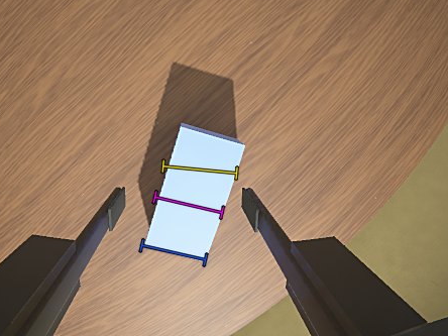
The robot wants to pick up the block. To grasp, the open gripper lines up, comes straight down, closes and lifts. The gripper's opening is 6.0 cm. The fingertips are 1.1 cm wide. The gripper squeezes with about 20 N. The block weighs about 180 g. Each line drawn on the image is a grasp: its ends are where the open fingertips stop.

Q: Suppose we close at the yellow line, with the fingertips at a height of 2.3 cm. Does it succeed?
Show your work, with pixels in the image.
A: Open fingertips: [163, 166] and [236, 173]
Way in: clear.
The fingers overlap it by 1.5 cm from their tips.
Width at the pads: 5.3 cm
Once gripped, the pads press on it about 10° from head-on.
Weight: about 180 g
Center of mass: [192, 192], 2.1 cm horizontally from the middle of where it's gripped
The pads can hold that.
Answer: Yes
